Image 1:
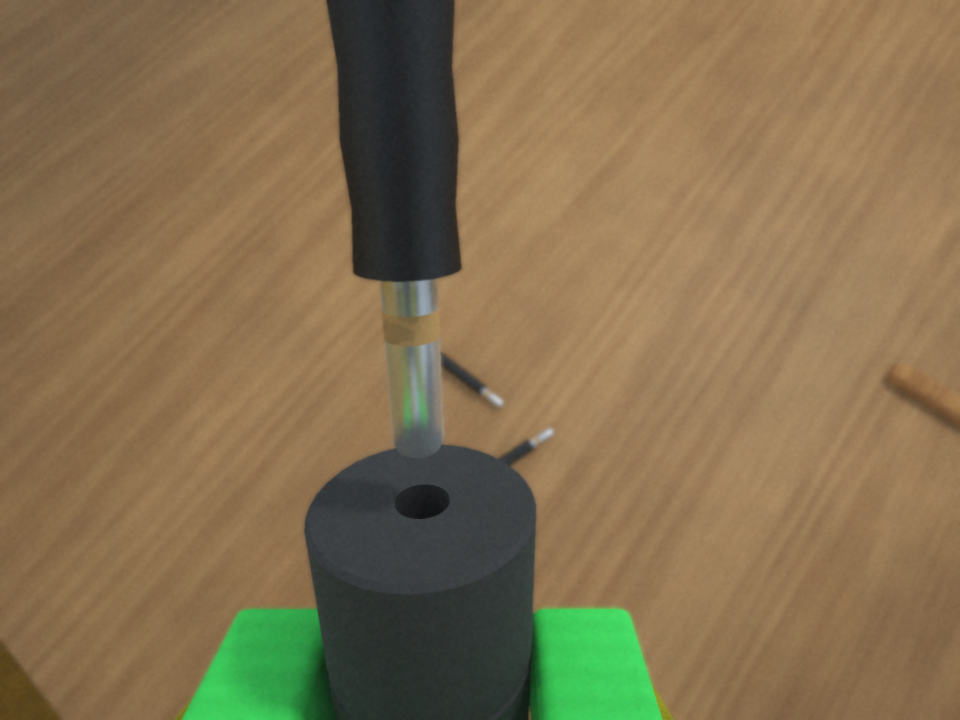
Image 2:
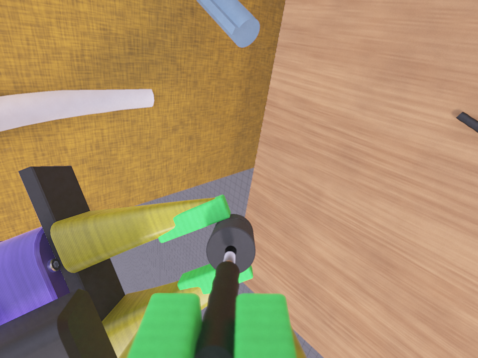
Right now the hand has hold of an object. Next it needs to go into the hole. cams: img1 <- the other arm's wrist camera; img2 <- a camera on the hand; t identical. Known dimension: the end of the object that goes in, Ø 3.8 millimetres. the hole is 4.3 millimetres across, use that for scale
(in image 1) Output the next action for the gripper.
It's lined up and straight, so guide it straight in.
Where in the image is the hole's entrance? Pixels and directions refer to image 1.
[422, 500]
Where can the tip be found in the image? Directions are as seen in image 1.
[418, 446]
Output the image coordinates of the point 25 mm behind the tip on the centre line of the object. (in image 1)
[395, 60]
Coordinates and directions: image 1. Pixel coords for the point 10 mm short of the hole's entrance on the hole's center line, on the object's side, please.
[415, 383]
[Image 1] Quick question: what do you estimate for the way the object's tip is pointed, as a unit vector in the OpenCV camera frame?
[0.01, 0.93, 0.38]
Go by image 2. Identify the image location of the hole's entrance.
[230, 251]
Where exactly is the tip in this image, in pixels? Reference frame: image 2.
[230, 256]
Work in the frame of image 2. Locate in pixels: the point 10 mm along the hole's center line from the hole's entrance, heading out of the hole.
[229, 262]
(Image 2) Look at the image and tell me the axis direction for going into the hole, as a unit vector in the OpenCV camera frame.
[0.02, -0.07, 1.00]
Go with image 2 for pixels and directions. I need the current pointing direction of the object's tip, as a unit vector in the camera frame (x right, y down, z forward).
[0.02, -0.07, 1.00]
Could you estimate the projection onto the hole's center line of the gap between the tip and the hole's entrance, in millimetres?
4.9 mm
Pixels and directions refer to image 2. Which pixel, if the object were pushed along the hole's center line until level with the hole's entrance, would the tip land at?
[230, 251]
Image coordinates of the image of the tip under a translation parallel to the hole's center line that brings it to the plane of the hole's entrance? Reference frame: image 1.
[422, 500]
